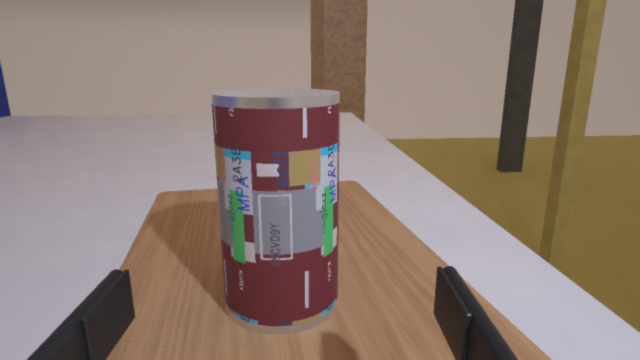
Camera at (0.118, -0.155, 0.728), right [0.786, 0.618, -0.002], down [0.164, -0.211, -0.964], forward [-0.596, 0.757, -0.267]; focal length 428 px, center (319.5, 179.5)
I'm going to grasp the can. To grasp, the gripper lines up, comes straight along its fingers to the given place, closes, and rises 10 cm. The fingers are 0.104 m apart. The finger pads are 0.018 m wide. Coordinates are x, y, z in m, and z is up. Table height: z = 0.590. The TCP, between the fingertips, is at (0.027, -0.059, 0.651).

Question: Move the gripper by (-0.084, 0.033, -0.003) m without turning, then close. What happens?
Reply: A finger hits the can on the way in.

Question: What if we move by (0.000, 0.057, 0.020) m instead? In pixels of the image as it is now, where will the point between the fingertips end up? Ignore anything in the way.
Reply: (373, 196)

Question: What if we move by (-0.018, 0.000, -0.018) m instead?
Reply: (251, 319)
